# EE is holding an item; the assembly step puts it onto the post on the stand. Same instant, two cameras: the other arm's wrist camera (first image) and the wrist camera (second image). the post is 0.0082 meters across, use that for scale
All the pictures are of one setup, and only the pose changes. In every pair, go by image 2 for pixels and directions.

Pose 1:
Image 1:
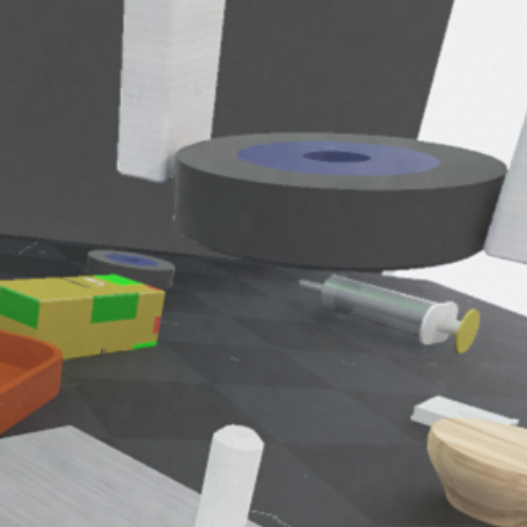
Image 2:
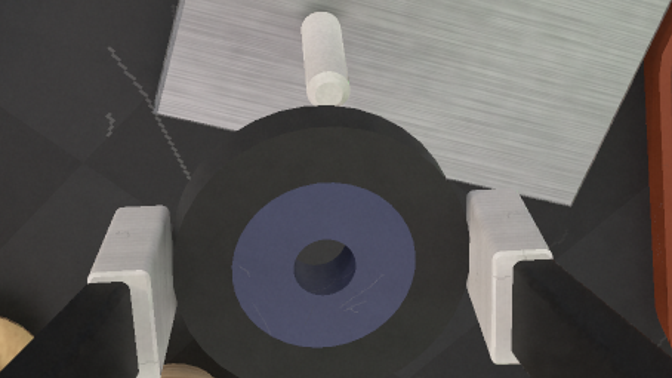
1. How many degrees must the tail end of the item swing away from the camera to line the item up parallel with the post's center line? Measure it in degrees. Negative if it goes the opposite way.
9

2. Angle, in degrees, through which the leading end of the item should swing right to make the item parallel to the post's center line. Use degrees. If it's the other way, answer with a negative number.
5

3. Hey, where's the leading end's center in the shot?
[316, 238]

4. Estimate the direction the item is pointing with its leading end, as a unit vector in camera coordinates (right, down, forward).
[-0.17, -0.39, 0.91]

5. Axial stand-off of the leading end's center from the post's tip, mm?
32.6 mm

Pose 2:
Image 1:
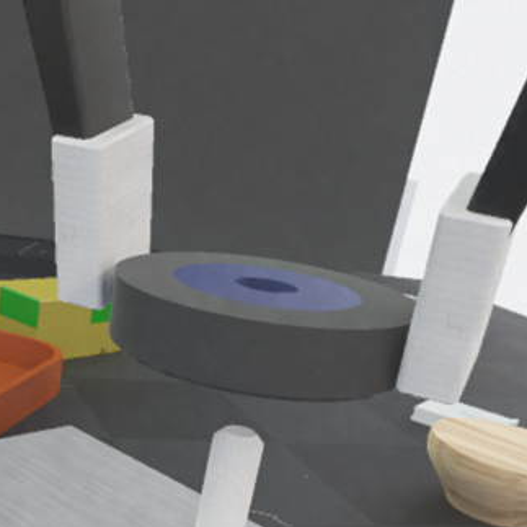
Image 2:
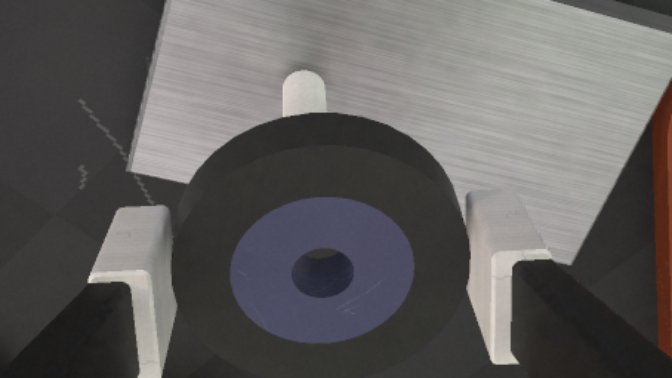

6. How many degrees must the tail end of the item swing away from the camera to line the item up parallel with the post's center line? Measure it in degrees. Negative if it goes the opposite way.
3

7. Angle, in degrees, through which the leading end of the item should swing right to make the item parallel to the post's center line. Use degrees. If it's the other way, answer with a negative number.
1

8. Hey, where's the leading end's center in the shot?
[319, 234]

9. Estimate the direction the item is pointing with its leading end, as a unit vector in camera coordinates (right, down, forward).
[-0.10, -0.54, 0.83]

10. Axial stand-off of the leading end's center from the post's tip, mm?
12.6 mm

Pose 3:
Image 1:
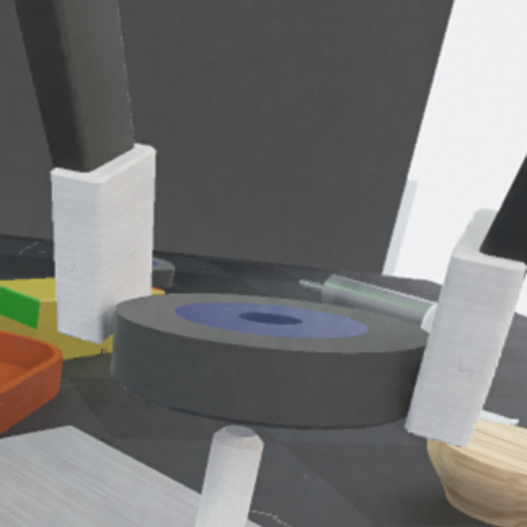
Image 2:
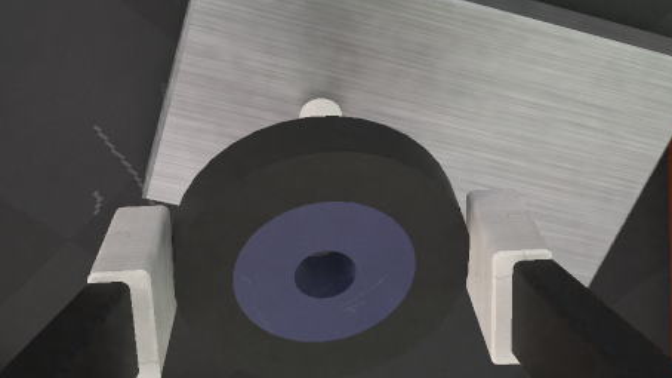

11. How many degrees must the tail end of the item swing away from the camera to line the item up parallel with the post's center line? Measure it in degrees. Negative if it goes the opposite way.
-1

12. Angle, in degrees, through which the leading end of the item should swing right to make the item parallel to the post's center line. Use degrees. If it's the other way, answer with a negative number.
6

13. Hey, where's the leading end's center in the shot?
[316, 233]

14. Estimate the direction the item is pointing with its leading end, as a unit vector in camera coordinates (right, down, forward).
[-0.17, -0.58, 0.79]

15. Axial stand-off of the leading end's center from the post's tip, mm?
8.4 mm

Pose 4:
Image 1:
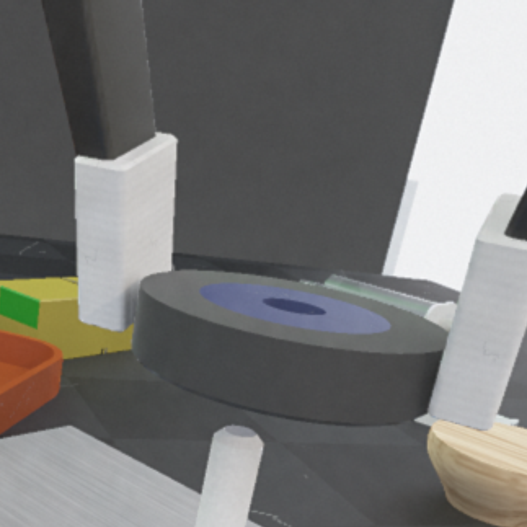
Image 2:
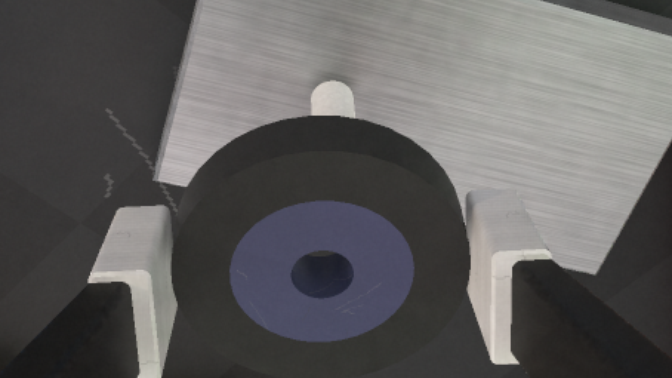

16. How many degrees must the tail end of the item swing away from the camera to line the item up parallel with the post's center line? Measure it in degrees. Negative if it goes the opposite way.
0

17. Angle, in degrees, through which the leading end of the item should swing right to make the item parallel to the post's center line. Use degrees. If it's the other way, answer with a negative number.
0

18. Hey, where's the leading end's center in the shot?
[320, 233]

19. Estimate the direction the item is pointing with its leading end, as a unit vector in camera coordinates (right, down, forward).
[-0.08, -0.58, 0.81]

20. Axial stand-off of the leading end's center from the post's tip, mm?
10.6 mm
